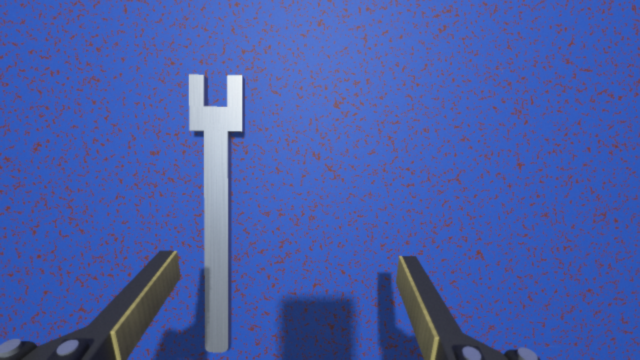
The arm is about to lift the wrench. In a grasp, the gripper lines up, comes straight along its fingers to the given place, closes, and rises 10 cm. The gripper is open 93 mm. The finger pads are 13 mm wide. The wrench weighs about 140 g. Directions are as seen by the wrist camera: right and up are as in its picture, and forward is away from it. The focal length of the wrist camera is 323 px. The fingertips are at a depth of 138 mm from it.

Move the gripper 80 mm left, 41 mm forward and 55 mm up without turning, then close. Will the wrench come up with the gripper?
No

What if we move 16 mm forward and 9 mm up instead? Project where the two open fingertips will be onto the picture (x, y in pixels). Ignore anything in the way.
(194, 237) and (389, 241)
